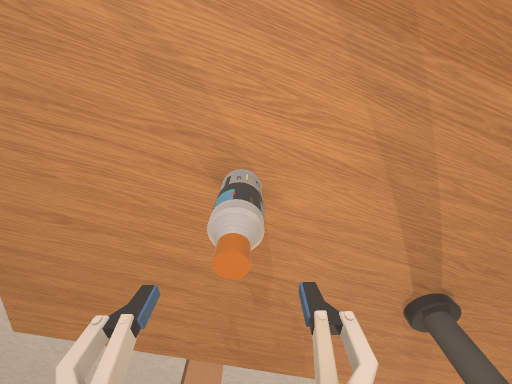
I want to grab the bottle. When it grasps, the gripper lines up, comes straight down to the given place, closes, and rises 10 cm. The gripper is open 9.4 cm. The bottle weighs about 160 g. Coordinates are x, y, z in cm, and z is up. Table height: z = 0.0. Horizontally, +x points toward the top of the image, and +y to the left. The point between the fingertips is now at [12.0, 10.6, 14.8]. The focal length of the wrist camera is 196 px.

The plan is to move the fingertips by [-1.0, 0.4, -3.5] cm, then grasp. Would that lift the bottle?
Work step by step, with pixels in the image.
Open fingertips: [175, 260] and [285, 258]
Their height above the table: 11.3 cm
Way in: clear.
The fingers overlap it by 2.1 cm from their tips.
They meet a corner or a slope.
That's too steep for friction to hold.
Answer: No.

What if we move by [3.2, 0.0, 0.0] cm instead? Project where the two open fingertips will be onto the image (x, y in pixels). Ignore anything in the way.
[147, 253] and [304, 250]

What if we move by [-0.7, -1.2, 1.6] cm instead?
[169, 320] and [322, 317]

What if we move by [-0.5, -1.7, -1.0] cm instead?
[189, 281] and [318, 279]

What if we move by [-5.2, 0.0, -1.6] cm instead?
[180, 313] and [289, 312]

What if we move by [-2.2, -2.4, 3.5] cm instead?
[183, 372] and [350, 369]

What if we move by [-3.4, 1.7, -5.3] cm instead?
[173, 264] and [267, 263]

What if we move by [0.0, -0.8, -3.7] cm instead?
[187, 250] and [299, 248]

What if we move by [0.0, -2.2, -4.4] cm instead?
[206, 244] and [313, 242]
